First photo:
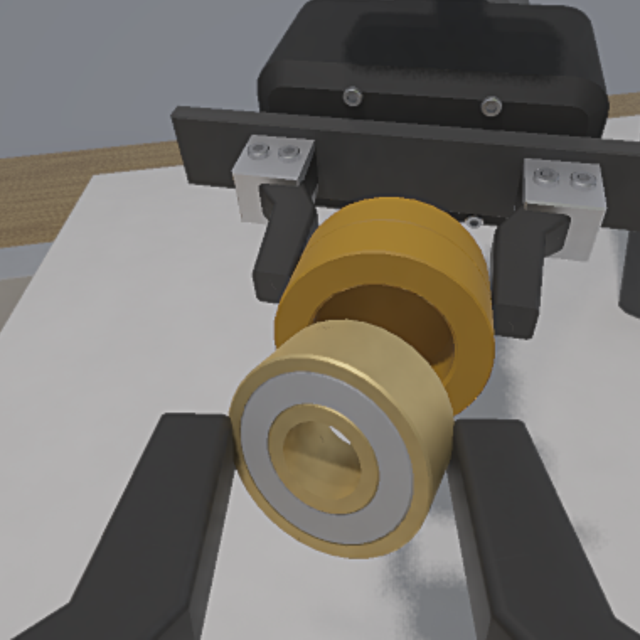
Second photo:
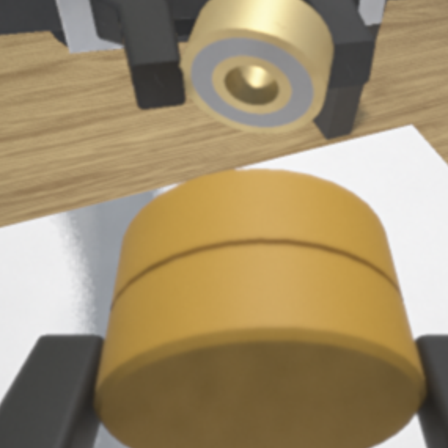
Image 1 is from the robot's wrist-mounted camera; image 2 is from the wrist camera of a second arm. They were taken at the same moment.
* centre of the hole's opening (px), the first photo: (380, 349)
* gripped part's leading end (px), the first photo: (356, 413)
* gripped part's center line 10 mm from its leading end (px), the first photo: (324, 456)
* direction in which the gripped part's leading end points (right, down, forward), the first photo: [0.42, -0.23, 0.88]
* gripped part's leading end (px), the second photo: (251, 86)
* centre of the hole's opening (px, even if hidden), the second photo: (255, 261)
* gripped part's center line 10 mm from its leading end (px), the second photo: (262, 47)
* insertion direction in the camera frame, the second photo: [0.04, 0.70, -0.71]
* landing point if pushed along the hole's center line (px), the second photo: (257, 209)
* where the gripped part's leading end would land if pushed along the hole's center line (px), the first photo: (381, 294)
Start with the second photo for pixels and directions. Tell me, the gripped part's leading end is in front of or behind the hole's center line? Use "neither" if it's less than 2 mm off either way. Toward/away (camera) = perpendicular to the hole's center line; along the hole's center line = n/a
in front
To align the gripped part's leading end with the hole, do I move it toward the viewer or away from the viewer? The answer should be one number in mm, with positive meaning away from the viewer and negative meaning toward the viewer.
+11.9
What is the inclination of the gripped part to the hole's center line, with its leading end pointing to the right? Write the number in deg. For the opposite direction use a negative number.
-14
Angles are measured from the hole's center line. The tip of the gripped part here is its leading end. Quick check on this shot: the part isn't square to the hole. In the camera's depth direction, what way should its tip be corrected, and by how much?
Toward the camera, 11°
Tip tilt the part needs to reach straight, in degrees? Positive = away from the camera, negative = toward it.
-11°
